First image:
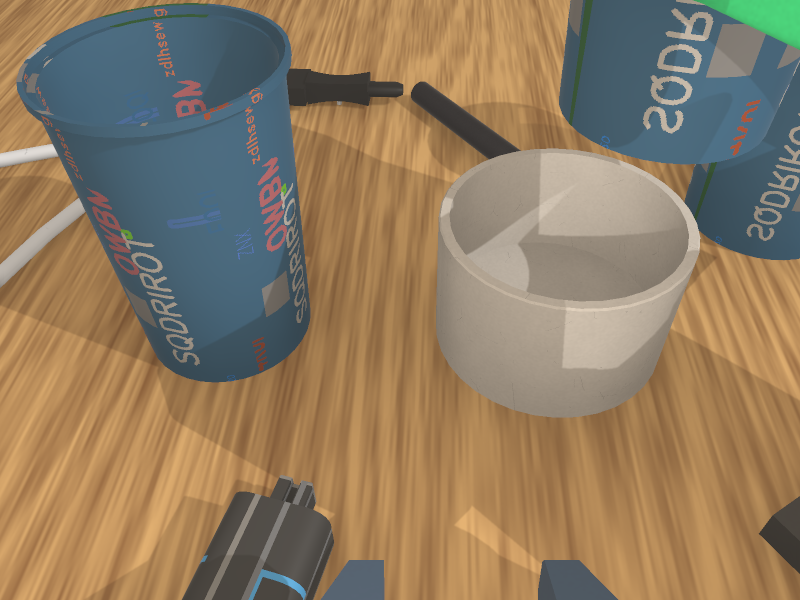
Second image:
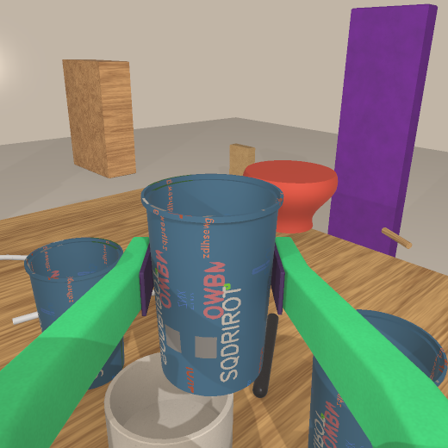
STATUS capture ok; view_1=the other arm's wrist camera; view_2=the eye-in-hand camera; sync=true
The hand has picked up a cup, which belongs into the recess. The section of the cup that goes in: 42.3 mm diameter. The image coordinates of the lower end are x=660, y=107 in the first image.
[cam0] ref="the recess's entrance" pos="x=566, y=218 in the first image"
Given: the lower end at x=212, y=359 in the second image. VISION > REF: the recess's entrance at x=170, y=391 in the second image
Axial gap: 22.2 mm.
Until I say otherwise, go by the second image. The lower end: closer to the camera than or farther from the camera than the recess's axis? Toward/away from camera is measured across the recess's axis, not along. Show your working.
The second image: lower end at x=212, y=359, recess at x=170, y=391
The first image: lower end at x=660, y=107, recess at x=566, y=218
Let g be the gap along the axis, d the offset away from the second image's camera, and s the offset to the right in the second image
s ≈ 18.6 mm
In the second image it looks 10.7 mm out along the axis: 0.74 g + 0.67 d - 0.04 s = 10.7
In the first image it looks 14.7 mm across the axis (right is positive): -0.91 d + 0.42 s = 14.7
Solving: g = 22.3 mm, d = -7.6 mm
So: closer
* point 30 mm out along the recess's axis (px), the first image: x=590, y=96
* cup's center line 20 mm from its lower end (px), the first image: x=687, y=12
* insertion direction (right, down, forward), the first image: [0.02, 0.70, 0.71]
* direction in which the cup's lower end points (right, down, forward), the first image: [0.02, 0.70, 0.71]
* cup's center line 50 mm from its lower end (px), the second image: x=212, y=251
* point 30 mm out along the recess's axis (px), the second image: x=167, y=335
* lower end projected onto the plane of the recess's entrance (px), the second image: x=212, y=400
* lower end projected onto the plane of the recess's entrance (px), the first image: x=636, y=193
